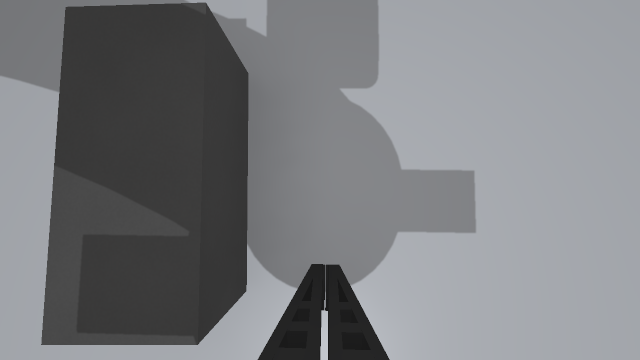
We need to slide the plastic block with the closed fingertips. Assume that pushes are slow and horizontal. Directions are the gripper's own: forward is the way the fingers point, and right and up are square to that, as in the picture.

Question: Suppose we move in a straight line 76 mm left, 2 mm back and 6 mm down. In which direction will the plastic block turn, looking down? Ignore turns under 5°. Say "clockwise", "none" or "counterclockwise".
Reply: clockwise
